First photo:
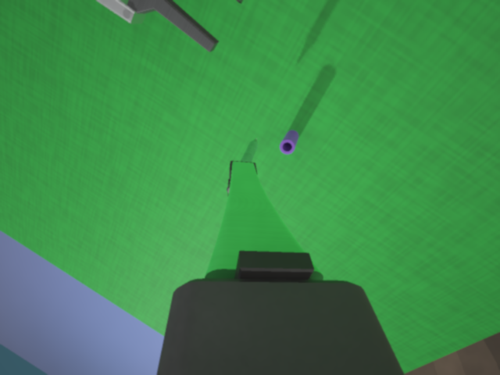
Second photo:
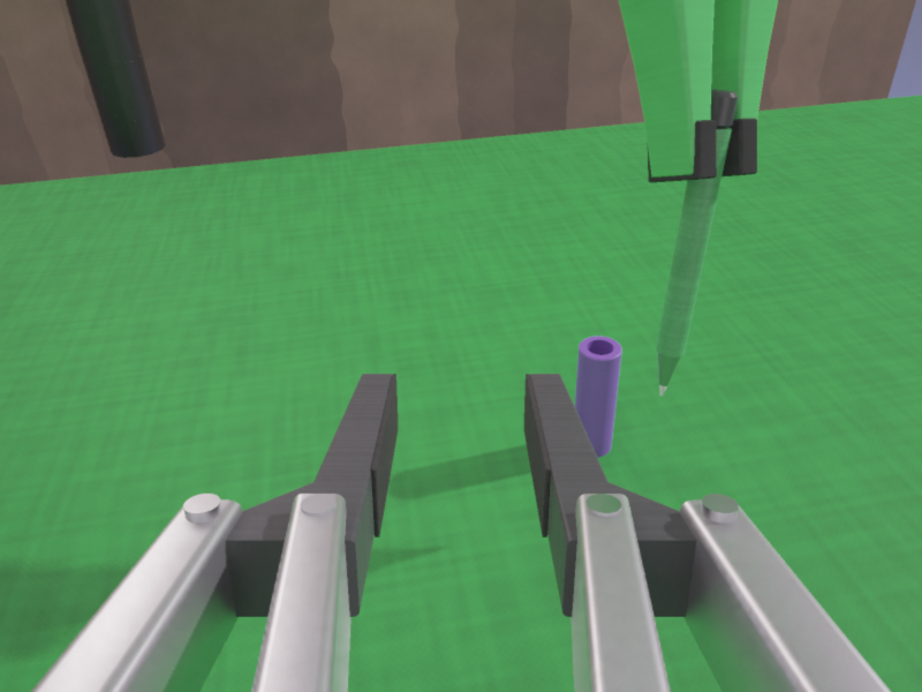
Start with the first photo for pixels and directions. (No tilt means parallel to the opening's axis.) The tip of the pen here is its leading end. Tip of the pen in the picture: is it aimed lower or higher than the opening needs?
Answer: higher

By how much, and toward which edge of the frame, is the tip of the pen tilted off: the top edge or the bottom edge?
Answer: 9.5° toward the top edge

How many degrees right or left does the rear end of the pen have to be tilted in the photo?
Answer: 3.4° left.

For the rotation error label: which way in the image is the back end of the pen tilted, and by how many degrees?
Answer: Right, 3.4°

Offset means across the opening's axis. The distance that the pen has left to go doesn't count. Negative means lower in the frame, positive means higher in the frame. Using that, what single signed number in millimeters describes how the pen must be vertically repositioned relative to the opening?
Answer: -6 mm

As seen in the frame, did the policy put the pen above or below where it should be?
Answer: Above

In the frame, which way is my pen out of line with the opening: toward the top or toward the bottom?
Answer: top

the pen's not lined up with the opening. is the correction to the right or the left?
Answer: to the right

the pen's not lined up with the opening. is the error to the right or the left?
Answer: to the left

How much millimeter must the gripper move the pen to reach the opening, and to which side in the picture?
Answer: 29 mm to the right
